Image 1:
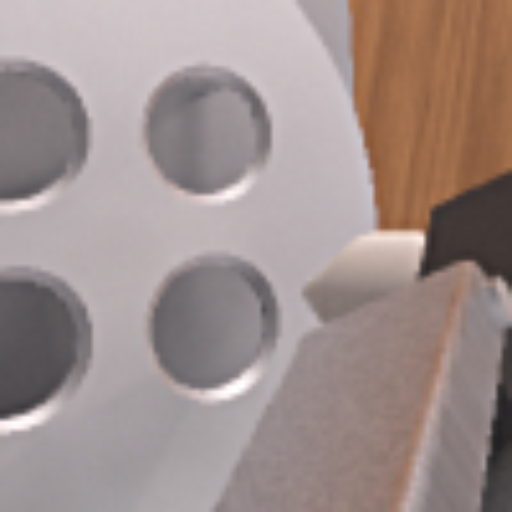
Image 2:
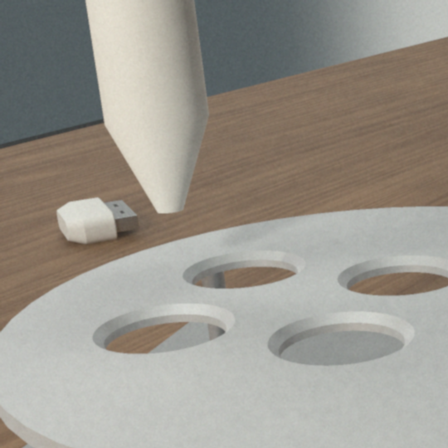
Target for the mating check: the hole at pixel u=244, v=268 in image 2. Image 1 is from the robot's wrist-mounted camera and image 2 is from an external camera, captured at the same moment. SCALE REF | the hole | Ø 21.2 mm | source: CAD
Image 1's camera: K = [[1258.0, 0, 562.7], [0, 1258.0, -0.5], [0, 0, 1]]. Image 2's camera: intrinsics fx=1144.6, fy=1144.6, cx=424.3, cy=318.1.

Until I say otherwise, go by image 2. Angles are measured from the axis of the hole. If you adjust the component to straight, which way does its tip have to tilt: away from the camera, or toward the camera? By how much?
Away from the camera, 6 degrees
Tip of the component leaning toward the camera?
Yes
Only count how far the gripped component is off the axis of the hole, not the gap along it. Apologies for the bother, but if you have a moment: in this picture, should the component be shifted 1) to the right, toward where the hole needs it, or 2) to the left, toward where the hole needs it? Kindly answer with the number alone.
1
